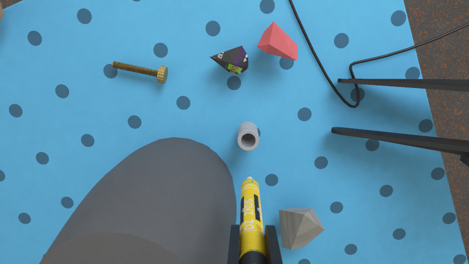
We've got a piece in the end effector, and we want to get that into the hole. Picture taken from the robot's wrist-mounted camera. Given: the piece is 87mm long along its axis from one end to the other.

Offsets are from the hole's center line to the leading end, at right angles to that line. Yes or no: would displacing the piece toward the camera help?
Yes
